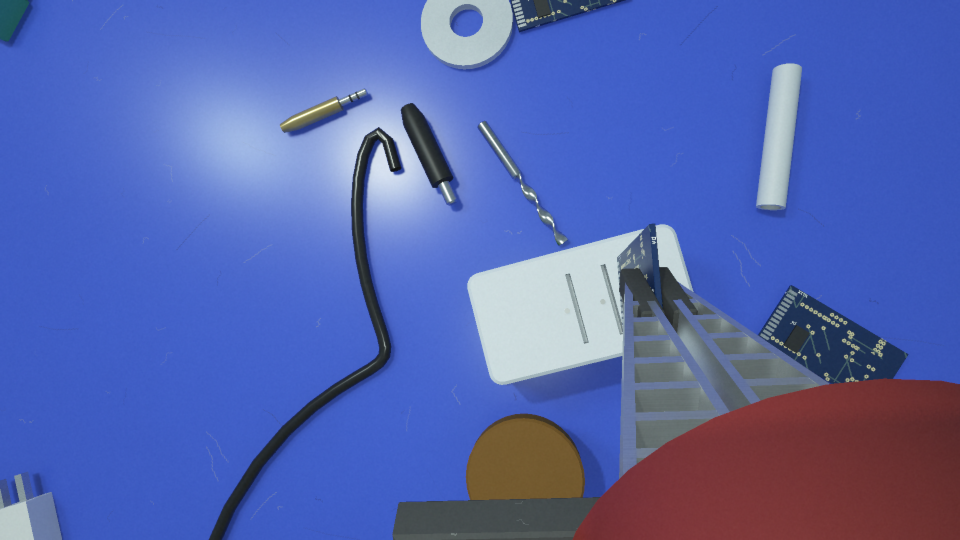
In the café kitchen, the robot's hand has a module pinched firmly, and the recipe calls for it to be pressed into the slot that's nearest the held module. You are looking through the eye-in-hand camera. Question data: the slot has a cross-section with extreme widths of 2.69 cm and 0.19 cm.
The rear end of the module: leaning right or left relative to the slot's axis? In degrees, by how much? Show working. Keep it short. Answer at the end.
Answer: Leading end at [621, 294]
50 mm back along its center line: [654, 275]
If it were straight, that would be at [652, 289]
The difference has a component of 3.0 px right
At about 3.98 px/mm, that's 3.0 / 3.98 = 0.8 mm
Its rear end leans asin(0.8 / 50) = 1° that way, so its leading end points left
So: Right, 1°
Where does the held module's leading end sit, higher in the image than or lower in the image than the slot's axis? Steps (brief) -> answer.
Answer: Leading end at [621, 294], slot at [612, 299]
Gap along the axis ≈ 11.2 mm
Pushed straight in, it lands at [617, 295]
Its miss has a component of 3.7 px up in the image
Scale that way ≈ 2.68 px/mm
Offset = 3.7 / 2.68 = 1.4 mm
So: Higher
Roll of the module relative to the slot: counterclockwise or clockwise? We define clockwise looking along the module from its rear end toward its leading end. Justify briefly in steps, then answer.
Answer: Across its leading end, its midline runs from [619, 257] to [624, 332]
Matched to the slot, that would run from [611, 258] to [632, 331]
So it's rolled about 12° clockwise
So: Clockwise
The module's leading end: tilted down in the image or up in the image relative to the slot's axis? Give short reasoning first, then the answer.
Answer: Leading end at [621, 294]
50 mm back along its center line: [654, 275]
If it were straight, that would be at [652, 289]
The difference has a component of 13.7 px up in the image
At about 3.86 px/mm, that's 13.7 / 3.86 = 3.5 mm
Its rear end leans asin(3.5 / 50) = 4° that way, so its leading end points down in the image
So: Down
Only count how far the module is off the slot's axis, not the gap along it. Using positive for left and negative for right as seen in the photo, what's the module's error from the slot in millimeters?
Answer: -1.7 mm
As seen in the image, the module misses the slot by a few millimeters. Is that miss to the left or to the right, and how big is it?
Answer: To the right, 1.7 mm
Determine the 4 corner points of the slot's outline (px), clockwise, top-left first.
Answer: [600, 265], [605, 263], [625, 333], [619, 334]
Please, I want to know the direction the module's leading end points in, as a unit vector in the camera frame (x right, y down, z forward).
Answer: [0.10, 0.14, 0.98]
